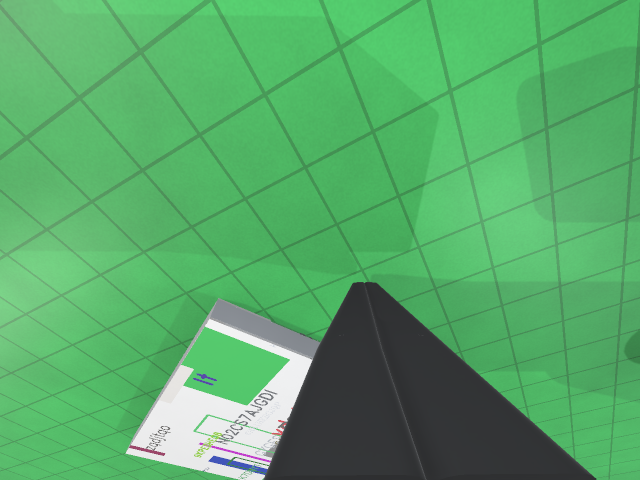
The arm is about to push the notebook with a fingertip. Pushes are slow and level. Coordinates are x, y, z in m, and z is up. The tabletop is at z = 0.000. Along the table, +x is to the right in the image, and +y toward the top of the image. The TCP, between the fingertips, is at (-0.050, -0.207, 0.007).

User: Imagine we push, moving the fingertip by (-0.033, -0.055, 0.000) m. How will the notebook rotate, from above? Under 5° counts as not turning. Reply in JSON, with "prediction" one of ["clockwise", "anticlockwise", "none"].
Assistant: {"prediction": "none"}

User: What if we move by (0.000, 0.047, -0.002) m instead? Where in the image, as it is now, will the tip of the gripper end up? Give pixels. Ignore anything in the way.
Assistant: (375, 162)

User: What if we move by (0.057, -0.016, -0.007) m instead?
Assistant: (489, 305)

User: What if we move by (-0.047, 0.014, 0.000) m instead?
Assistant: (233, 256)

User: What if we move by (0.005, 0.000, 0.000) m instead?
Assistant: (377, 287)
